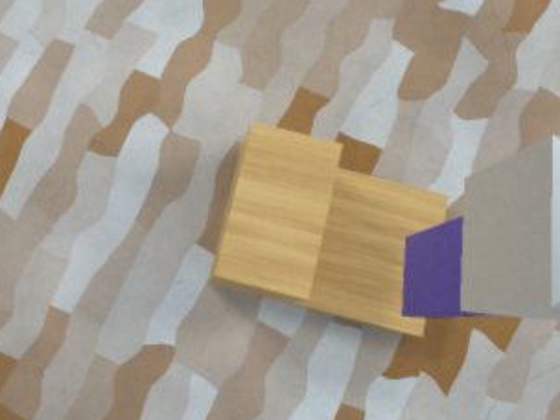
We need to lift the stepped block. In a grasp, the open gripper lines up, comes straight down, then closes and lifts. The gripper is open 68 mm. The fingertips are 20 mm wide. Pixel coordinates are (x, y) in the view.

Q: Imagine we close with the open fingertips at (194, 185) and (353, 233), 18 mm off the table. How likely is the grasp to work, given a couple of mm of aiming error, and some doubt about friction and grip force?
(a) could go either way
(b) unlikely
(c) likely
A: c
